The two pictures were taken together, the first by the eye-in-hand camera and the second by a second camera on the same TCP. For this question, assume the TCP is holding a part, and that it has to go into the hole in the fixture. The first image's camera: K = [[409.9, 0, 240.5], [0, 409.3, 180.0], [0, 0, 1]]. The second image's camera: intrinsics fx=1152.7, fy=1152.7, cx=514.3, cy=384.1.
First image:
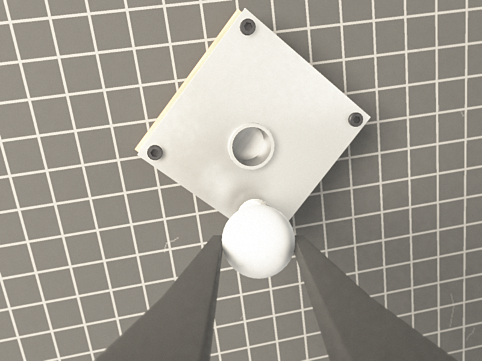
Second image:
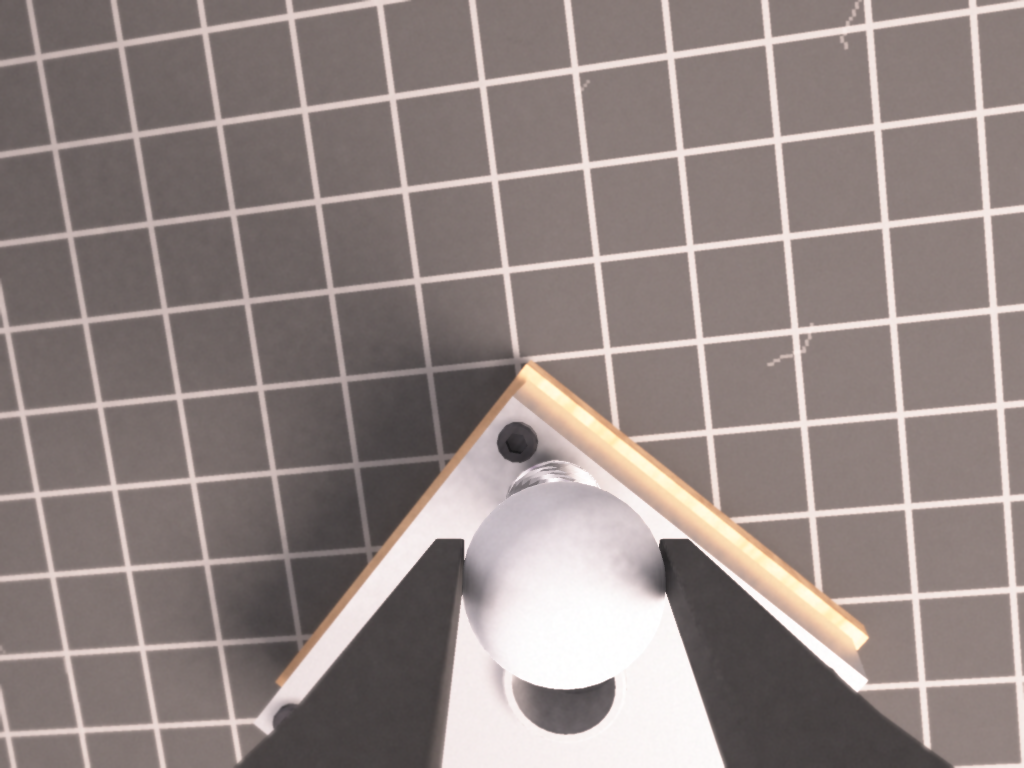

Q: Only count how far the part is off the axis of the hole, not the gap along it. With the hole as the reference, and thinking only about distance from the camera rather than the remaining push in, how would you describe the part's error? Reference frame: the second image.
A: Closer to the camera than the target

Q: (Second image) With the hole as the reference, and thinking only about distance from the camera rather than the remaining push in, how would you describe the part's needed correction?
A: Further from the camera

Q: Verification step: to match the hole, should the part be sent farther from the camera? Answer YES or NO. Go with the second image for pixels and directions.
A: YES

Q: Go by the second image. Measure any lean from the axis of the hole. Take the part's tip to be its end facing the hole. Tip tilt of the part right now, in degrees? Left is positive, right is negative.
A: +9°

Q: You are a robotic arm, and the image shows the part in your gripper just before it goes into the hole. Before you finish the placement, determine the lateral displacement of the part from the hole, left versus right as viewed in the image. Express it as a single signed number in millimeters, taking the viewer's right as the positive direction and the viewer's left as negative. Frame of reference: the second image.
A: -11 mm

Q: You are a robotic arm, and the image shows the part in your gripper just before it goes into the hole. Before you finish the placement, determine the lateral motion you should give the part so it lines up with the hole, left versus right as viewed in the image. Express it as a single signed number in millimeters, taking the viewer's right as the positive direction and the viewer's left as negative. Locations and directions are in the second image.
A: +11 mm

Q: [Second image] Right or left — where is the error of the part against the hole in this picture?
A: Left
